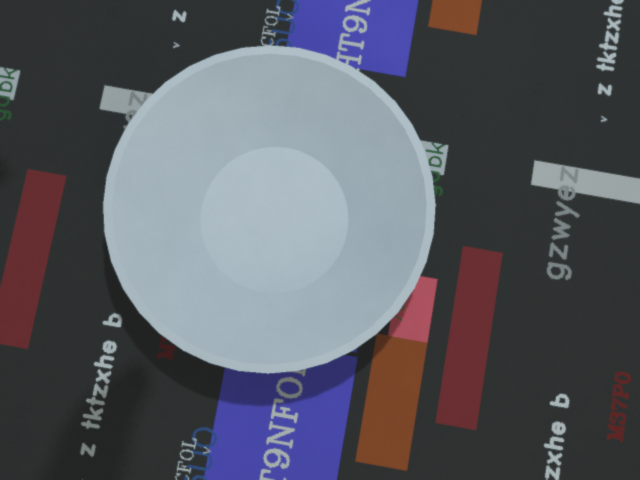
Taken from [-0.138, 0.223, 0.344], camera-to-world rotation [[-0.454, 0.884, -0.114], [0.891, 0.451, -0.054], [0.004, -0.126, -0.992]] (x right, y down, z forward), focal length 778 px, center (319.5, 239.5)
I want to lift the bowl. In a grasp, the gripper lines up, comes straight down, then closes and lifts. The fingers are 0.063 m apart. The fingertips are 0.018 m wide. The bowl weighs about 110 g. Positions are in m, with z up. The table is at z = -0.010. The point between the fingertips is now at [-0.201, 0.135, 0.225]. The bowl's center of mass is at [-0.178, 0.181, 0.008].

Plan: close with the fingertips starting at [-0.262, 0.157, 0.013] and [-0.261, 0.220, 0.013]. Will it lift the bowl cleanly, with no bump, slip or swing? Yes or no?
No
